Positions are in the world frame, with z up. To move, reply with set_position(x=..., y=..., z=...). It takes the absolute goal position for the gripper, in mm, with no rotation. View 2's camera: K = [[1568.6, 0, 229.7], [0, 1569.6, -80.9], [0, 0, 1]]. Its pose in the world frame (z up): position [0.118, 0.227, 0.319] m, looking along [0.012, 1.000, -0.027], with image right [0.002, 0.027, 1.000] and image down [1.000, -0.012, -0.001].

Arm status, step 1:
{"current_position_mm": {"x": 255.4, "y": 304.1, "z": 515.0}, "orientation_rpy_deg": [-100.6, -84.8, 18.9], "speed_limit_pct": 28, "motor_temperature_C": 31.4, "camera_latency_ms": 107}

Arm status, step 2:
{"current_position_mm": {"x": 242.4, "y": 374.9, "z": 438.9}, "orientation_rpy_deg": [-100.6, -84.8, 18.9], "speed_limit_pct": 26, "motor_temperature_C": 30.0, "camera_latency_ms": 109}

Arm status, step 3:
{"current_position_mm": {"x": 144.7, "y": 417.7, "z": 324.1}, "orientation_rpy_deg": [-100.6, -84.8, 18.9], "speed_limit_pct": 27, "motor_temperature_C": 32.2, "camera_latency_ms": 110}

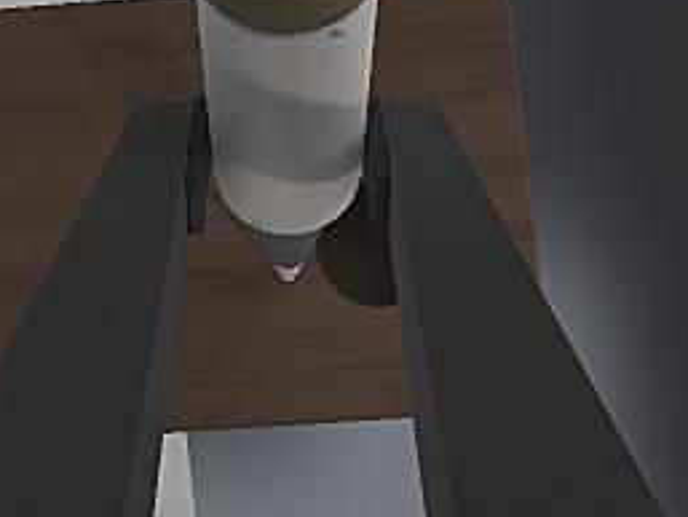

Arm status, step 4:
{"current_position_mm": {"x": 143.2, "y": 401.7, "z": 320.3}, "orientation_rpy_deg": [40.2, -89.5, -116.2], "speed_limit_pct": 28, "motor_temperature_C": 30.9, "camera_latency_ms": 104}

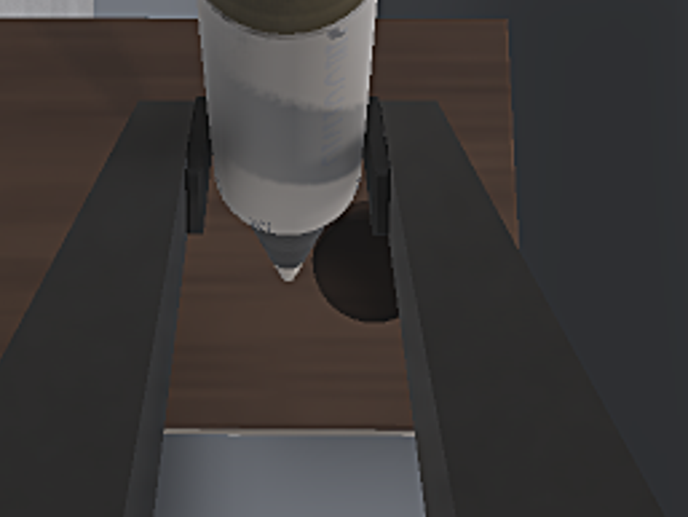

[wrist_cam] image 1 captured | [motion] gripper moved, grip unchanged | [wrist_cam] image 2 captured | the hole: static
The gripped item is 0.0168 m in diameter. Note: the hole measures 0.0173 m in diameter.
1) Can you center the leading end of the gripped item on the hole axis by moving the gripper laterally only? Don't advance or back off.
set_position(x=139.9, y=402.8, z=332.5)

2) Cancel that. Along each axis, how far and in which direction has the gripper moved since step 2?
{"x": -99.2, "y": 26.8, "z": -118.6}
